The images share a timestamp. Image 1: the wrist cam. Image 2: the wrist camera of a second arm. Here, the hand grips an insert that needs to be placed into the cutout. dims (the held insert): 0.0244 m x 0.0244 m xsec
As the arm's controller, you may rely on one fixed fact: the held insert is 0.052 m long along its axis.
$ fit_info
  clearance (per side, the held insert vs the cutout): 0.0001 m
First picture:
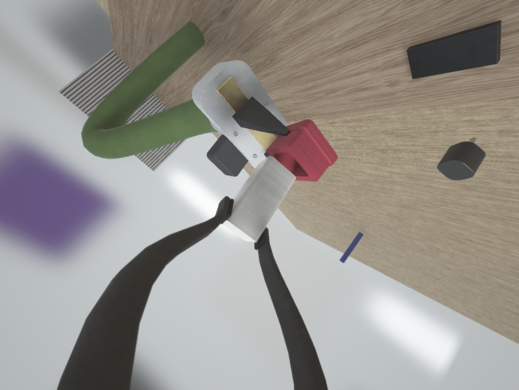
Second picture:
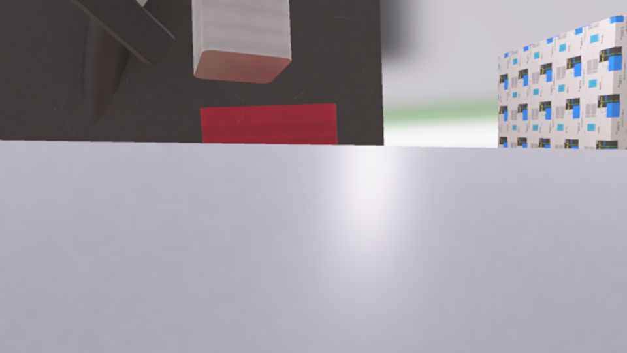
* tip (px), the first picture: (276, 171)
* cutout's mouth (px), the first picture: (290, 165)
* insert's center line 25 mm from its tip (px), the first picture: (257, 198)
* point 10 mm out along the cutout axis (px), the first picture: (282, 174)
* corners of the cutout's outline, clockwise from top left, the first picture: (272, 154), (289, 151), (309, 176), (291, 175)
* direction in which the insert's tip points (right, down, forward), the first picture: [0.52, -0.78, 0.34]
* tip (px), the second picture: (240, 68)
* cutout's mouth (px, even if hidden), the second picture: (264, 109)
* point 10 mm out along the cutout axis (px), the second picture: (262, 75)
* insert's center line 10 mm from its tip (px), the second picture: (239, 35)
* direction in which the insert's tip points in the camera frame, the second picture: [0.04, 1.00, -0.06]
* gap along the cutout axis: 12.1 mm
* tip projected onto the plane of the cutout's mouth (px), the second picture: (243, 110)
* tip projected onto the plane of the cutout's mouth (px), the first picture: (286, 159)
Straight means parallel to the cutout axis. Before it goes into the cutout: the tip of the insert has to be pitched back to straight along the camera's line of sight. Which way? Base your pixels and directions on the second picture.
Away from the lens
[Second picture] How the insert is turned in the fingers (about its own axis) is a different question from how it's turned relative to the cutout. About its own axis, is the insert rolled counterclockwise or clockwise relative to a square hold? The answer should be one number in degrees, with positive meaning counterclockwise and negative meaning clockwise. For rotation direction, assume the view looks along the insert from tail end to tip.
+5
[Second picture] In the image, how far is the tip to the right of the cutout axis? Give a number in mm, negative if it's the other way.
-6.1
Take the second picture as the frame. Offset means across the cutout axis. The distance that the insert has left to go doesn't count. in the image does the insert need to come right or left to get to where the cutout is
right
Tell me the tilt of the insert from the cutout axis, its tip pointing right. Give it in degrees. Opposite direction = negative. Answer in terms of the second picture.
-2
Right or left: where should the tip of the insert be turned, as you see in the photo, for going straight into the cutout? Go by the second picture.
right
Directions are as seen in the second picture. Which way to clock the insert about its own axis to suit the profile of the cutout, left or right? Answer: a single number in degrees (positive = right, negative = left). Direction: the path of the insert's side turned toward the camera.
-10
